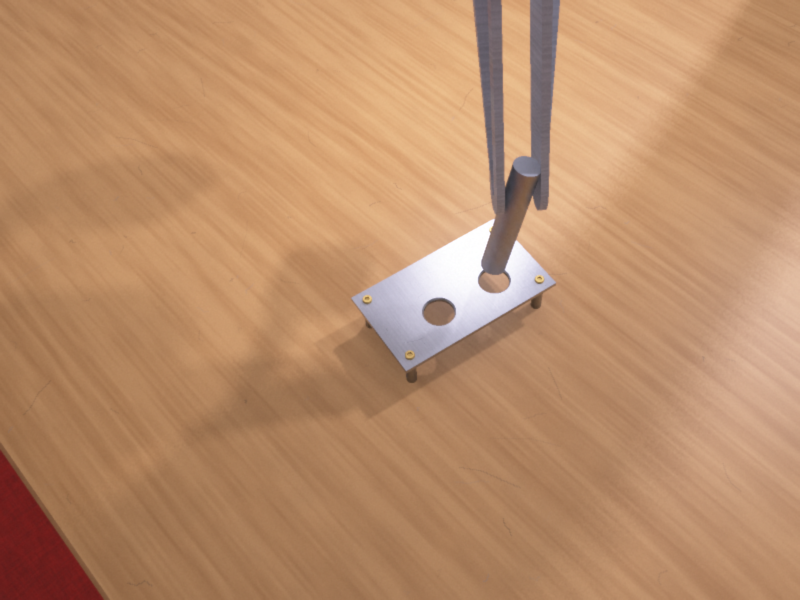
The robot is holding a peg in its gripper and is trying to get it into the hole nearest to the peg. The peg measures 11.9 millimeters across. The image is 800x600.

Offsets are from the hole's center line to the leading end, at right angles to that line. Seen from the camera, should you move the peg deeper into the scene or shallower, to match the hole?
Shallower
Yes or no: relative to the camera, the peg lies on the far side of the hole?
Yes
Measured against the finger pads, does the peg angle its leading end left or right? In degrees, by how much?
left, 11°
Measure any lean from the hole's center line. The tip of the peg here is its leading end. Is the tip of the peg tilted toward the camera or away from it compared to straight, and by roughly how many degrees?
Toward the camera, 5°
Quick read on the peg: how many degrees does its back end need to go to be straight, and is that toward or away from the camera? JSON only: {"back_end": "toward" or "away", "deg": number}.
{"back_end": "toward", "deg": 5}
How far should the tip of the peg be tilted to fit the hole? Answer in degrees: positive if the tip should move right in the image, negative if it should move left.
+10°
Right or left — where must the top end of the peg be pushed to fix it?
It must be pushed to the left.
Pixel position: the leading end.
(492, 265)
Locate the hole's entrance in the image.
(494, 279)
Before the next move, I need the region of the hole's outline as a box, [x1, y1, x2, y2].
[478, 267, 509, 292]
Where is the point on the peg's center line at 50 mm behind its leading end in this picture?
(520, 186)
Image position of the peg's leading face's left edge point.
(480, 262)
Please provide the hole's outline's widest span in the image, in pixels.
30 px
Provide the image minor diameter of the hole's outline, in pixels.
24 px
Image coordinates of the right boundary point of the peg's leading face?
(505, 267)
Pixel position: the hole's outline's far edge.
(494, 267)
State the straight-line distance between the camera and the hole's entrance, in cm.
39.3 cm
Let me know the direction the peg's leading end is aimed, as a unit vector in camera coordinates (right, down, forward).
[-0.14, 0.61, 0.78]
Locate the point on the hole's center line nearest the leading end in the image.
(494, 267)
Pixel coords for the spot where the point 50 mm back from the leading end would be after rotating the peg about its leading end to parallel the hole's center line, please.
(497, 191)
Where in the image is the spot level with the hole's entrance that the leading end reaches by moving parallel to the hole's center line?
(492, 277)
